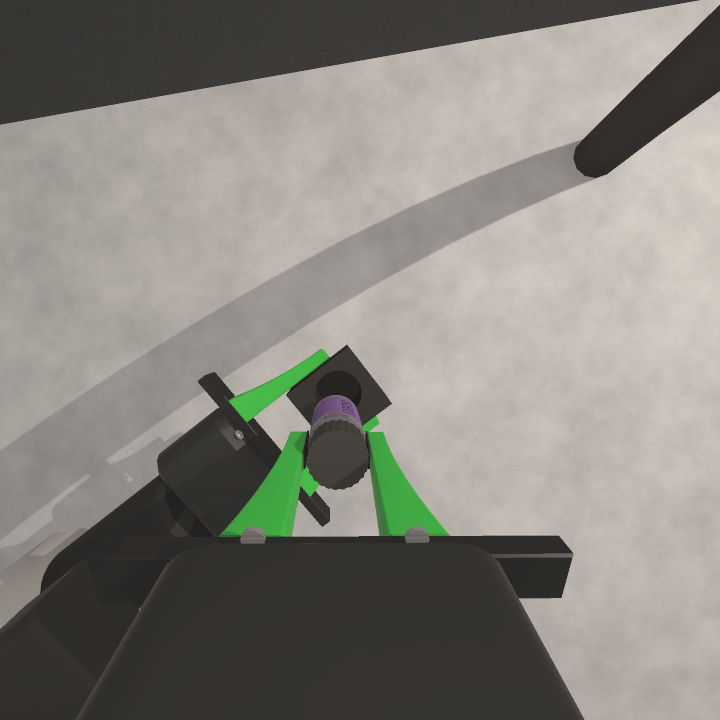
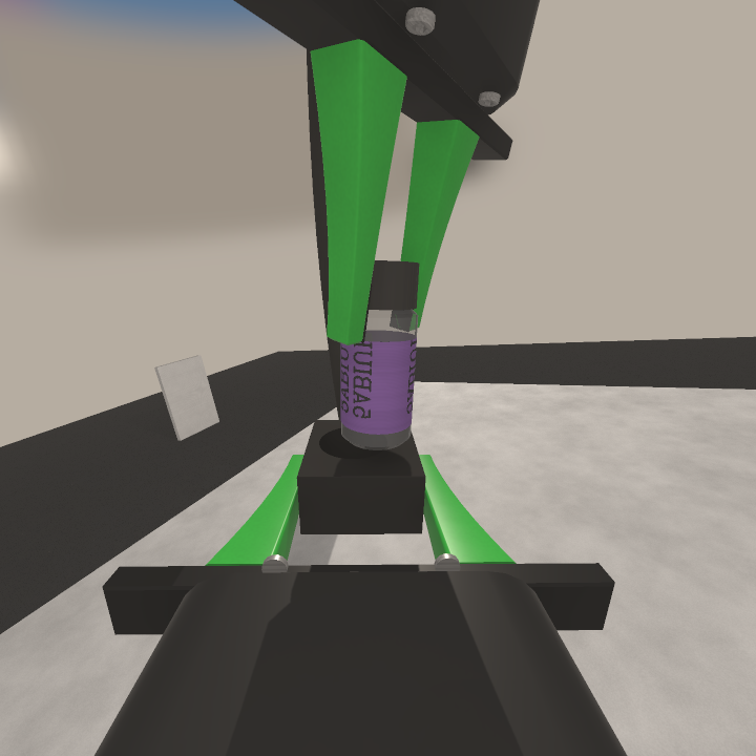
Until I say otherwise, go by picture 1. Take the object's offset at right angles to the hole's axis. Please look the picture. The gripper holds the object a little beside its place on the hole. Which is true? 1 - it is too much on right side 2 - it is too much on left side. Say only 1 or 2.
2

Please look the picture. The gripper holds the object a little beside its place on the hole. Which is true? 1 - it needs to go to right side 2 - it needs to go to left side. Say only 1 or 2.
1

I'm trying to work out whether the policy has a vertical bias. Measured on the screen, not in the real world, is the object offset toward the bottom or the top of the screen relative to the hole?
Bottom

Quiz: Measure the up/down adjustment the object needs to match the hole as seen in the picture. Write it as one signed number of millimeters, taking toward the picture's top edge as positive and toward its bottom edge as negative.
+10.2 mm

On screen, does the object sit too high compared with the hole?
No
